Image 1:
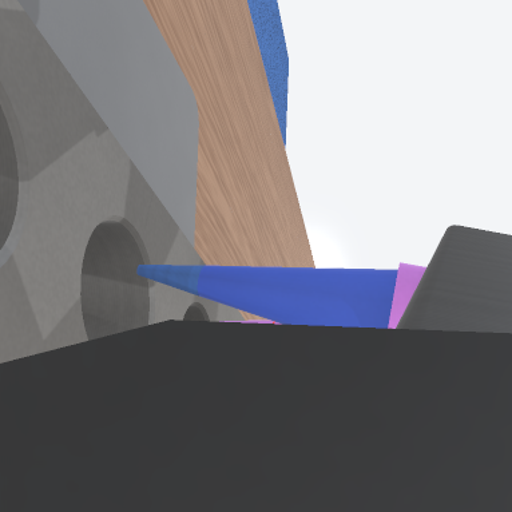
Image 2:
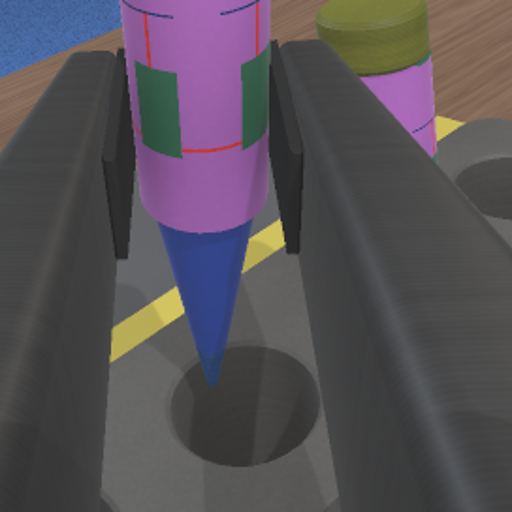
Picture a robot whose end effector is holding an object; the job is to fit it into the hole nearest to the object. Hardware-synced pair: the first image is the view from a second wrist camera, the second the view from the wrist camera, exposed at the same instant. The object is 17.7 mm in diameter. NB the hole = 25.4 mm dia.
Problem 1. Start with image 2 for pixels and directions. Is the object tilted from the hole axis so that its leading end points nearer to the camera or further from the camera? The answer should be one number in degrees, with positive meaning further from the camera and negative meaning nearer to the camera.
9
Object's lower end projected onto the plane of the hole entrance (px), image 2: (216,395)
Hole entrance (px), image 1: (123,297)
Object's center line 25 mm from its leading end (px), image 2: (207,276)
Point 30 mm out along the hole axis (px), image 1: (305,294)
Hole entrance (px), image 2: (242,397)
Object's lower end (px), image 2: (212,381)
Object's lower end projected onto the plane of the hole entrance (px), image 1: (118,270)
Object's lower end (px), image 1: (139,269)
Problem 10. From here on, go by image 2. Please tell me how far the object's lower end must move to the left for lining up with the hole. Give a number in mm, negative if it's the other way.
-4.3
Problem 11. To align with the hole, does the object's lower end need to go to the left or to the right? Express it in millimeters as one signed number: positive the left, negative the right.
-4.3
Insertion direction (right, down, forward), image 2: [0.22, 0.89, 0.40]
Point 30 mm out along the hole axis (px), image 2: (210,255)
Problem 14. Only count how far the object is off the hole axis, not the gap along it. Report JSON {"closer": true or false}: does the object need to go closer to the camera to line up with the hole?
{"closer": true}
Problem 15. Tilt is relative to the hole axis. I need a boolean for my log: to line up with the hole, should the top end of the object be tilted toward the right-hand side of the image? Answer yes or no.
no
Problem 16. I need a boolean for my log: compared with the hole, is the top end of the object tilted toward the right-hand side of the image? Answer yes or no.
yes
